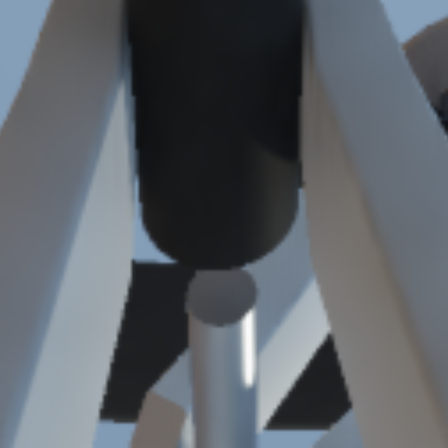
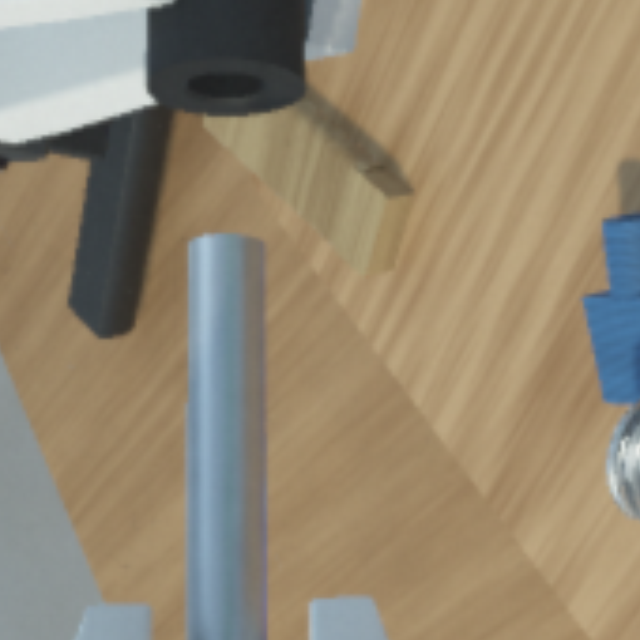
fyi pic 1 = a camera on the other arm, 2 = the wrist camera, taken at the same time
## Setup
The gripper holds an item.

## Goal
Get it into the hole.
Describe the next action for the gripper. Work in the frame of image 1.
It's lined up and straight, so guide it straight in.
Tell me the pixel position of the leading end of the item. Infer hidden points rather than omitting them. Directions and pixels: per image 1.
[222, 294]
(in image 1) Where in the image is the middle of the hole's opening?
[220, 199]
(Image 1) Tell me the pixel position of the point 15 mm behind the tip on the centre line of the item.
[224, 393]
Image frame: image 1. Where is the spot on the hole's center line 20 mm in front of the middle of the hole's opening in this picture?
[223, 343]
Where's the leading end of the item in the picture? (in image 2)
[226, 244]
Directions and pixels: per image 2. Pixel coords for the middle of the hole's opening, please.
[226, 88]
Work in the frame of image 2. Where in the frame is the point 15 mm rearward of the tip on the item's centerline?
[226, 439]
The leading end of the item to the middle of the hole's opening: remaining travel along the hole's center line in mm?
12.7 mm
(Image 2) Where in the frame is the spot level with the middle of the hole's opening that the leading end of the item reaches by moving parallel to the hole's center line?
[226, 88]
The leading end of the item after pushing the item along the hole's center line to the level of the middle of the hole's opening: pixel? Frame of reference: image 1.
[219, 200]
